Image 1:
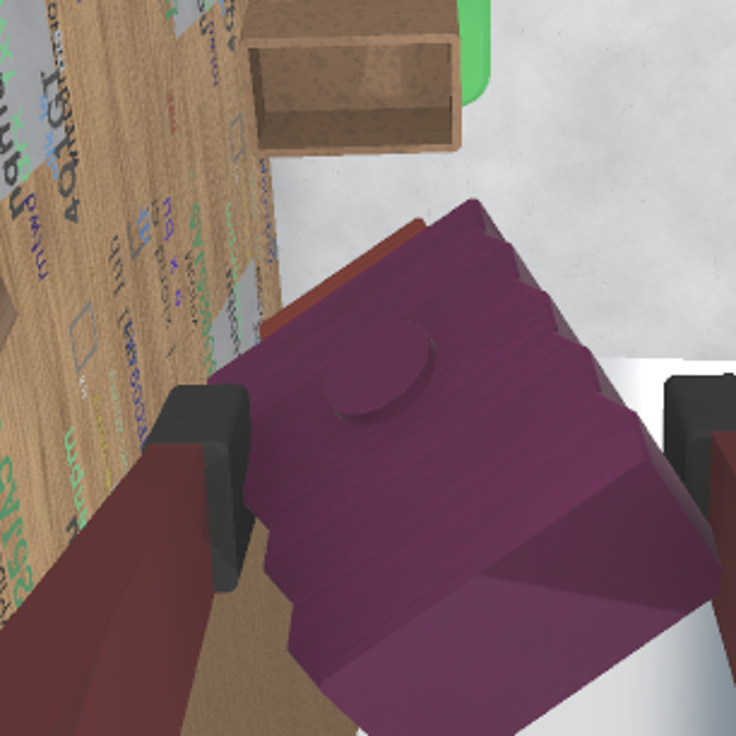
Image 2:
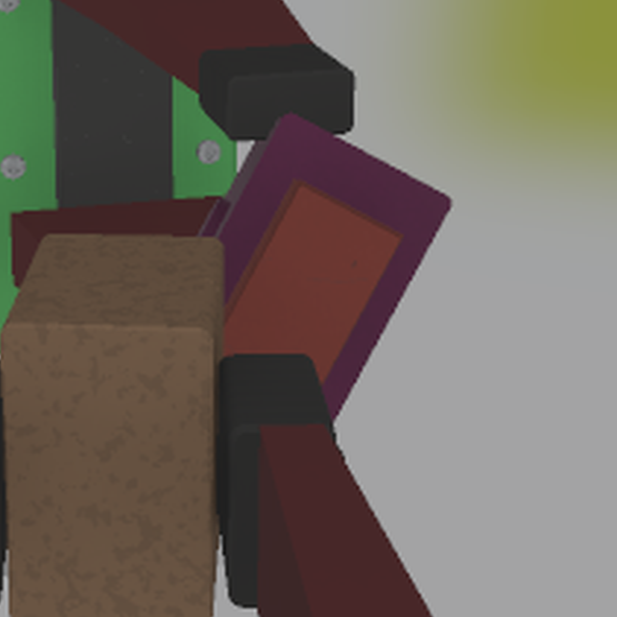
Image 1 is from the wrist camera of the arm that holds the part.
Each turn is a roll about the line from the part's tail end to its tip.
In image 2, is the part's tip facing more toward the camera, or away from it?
Toward

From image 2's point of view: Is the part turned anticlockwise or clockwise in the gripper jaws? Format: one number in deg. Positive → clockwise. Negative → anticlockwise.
28.7

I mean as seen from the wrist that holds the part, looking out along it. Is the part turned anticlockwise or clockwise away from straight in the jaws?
Anticlockwise
